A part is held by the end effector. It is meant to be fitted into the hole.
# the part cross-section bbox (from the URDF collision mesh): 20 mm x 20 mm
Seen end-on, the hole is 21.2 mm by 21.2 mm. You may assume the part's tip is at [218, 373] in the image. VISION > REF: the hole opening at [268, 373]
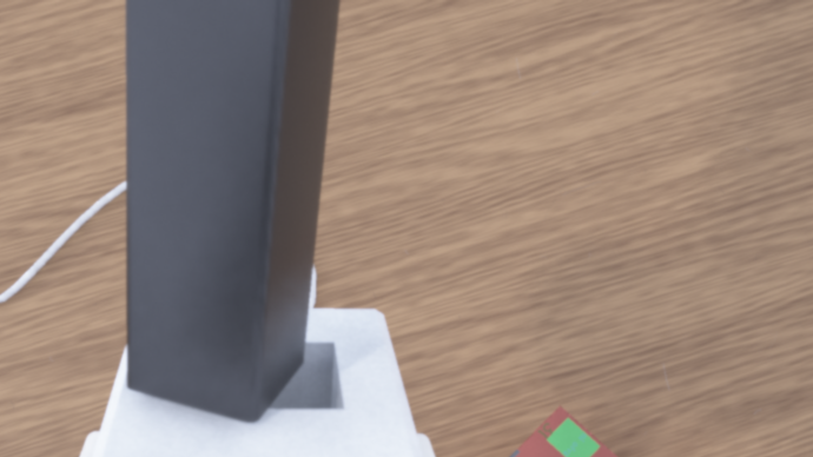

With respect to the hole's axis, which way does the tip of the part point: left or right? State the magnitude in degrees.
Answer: left, 3.2°
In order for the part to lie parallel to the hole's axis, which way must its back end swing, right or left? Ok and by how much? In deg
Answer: left, 3.2°
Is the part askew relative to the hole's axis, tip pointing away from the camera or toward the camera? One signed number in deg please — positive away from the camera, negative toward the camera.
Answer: 2.5
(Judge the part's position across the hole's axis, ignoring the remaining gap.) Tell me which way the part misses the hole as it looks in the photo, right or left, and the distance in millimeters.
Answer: Left, 7.3 millimeters
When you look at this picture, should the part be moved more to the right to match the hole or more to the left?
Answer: right
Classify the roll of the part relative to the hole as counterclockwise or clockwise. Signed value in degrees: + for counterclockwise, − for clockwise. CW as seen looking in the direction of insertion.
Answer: -22.0
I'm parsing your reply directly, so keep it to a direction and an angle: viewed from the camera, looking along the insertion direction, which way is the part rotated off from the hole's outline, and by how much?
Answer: clockwise 22.0°
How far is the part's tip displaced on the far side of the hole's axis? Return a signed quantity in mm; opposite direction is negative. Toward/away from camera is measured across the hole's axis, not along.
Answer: -3.2
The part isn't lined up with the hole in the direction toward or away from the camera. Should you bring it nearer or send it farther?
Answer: Farther
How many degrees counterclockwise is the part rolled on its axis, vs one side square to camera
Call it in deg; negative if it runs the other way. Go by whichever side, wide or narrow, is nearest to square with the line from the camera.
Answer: -23.1
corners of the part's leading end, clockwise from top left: [122, 387], [186, 328], [306, 359], [255, 425]
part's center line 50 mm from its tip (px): [236, 12]
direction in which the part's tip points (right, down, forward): [-0.08, 0.88, 0.47]
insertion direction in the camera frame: [-0.02, 0.90, 0.44]
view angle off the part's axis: 59.4°
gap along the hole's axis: 1.7 mm
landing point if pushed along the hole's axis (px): [218, 383]
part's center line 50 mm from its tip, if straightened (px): [213, 8]
